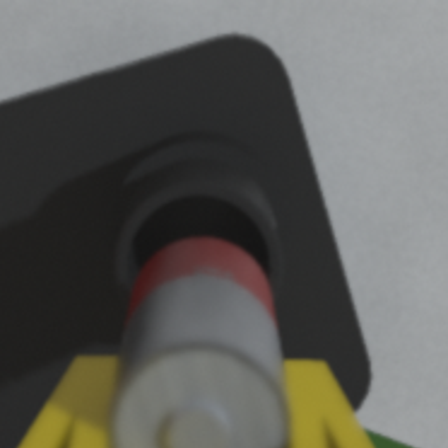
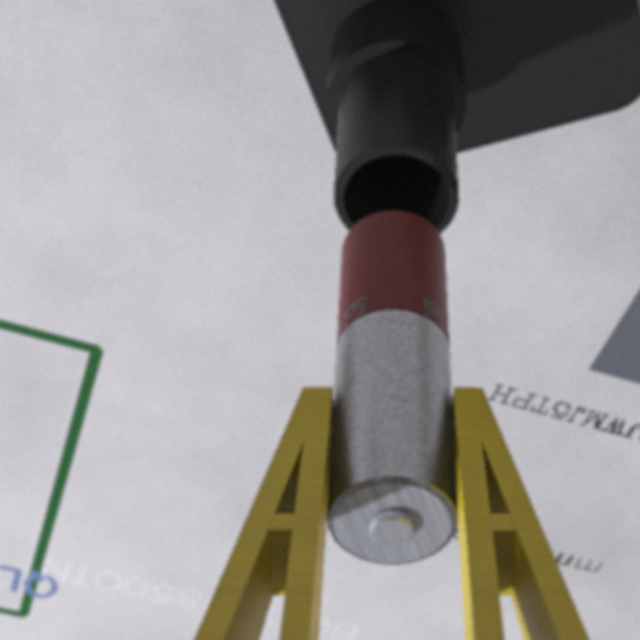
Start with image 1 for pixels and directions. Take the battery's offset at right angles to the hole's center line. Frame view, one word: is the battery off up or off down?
down
